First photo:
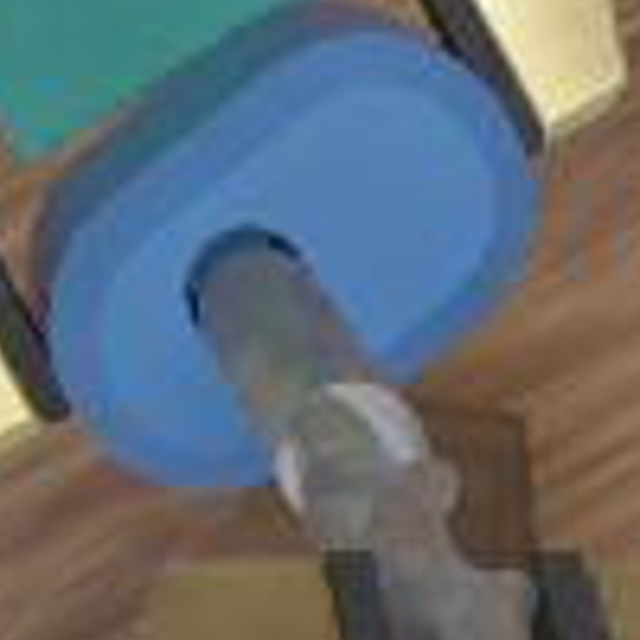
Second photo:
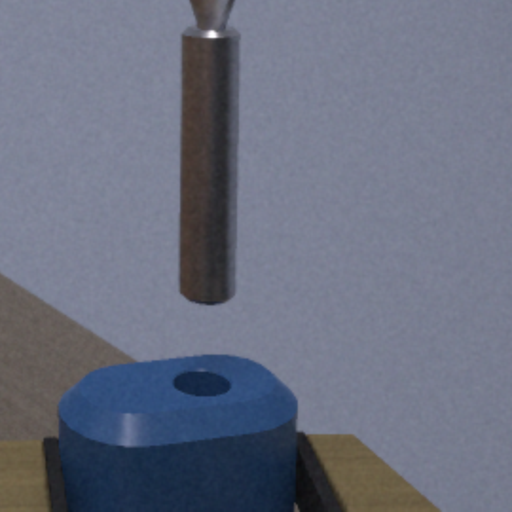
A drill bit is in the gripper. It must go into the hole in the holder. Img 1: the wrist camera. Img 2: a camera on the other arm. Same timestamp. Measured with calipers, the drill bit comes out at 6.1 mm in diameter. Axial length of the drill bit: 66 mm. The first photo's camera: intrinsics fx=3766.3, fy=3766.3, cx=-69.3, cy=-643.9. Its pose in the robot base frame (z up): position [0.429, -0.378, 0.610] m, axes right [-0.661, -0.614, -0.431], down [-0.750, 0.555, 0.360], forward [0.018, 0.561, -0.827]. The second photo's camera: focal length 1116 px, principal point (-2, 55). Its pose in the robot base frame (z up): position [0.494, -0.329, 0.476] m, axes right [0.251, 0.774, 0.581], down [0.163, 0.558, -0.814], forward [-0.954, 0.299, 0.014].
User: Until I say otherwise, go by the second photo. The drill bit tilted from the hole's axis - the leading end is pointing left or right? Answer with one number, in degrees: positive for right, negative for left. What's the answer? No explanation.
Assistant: 0
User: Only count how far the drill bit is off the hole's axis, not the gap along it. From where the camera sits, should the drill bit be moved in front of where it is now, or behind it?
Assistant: behind
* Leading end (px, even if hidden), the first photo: (259, 309)
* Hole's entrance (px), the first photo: (249, 292)
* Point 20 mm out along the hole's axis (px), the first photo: (305, 373)
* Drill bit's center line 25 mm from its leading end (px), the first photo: (338, 434)
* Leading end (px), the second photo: (207, 296)
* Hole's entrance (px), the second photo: (201, 382)
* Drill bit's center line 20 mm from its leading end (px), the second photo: (209, 117)
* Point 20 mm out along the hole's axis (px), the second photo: (203, 211)
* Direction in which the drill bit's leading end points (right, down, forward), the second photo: [0.02, 0.99, 0.16]
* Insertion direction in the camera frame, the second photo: [0.03, 0.98, 0.17]
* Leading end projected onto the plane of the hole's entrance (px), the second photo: (206, 388)
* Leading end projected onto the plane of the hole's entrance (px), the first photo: (231, 268)
